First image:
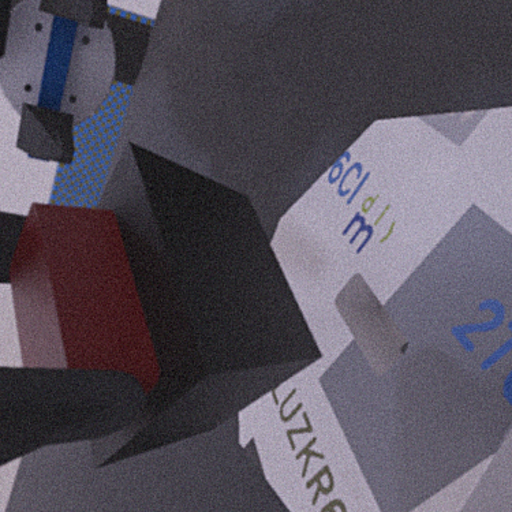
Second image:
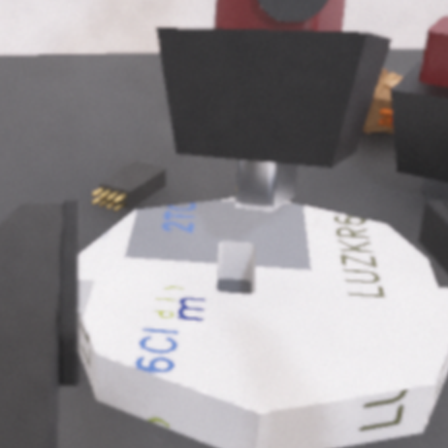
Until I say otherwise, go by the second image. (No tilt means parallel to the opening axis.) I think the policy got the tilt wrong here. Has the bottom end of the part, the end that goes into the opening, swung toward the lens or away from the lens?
toward
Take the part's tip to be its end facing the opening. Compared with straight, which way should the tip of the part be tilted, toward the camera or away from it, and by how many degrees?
Away from the camera, 16°
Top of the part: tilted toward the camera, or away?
Away
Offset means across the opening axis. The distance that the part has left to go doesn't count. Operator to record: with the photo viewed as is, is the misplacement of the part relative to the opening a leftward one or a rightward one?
Rightward
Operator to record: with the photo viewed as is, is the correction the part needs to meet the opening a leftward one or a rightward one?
Leftward
